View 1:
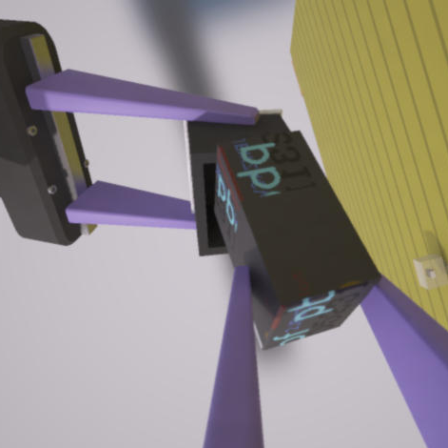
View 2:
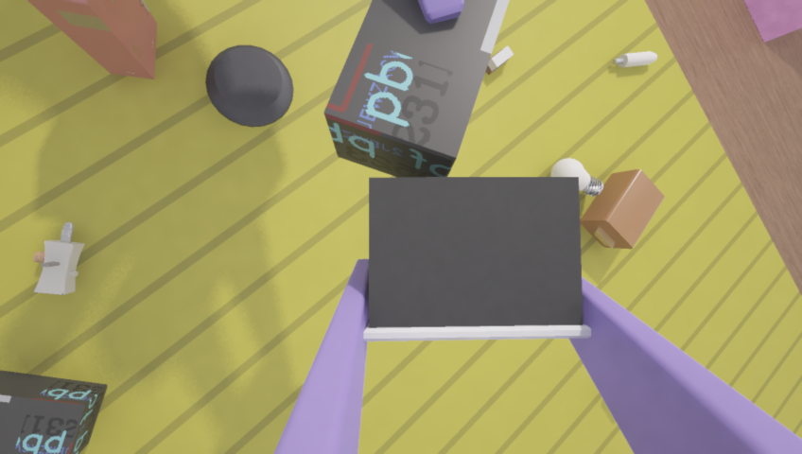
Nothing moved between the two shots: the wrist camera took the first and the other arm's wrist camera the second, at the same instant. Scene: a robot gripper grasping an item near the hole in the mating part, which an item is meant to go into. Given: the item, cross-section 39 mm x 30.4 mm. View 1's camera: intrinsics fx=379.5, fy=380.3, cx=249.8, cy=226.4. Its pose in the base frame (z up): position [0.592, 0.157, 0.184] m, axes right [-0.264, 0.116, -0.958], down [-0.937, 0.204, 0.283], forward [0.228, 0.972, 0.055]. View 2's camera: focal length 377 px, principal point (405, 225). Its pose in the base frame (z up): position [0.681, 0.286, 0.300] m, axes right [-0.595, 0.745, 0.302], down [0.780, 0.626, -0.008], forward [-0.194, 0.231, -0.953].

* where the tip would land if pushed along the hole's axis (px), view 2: (388, 190)

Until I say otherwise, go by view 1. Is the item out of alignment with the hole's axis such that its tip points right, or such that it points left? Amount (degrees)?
left, 3°

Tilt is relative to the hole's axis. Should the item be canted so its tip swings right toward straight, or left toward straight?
Right
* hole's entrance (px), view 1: (246, 206)

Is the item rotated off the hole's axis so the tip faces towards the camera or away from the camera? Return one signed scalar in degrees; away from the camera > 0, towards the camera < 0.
-22

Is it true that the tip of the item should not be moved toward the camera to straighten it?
Yes
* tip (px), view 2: (388, 158)
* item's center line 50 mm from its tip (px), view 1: (302, 286)

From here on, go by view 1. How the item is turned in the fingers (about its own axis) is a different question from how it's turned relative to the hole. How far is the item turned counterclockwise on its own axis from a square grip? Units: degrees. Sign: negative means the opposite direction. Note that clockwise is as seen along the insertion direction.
-6
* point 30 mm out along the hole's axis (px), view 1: (259, 249)
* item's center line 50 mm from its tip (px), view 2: (436, 30)
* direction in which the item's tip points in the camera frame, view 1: [-0.31, -0.81, 0.50]
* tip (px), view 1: (253, 172)
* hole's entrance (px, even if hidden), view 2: (459, 189)
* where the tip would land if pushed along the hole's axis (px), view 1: (248, 160)
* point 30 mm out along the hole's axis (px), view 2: (458, 95)
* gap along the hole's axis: 10.0 mm
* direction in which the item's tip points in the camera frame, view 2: [-0.32, 0.92, -0.22]

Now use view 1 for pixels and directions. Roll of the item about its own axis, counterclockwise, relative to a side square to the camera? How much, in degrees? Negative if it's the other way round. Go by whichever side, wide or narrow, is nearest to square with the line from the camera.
-21

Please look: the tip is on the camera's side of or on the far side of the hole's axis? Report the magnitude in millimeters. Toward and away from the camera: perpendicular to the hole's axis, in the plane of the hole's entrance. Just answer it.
camera's side, 21.1 mm

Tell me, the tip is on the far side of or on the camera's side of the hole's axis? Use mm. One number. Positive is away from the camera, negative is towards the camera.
-21.1
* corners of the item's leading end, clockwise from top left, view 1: (218, 142), (296, 130), (279, 195), (215, 208)
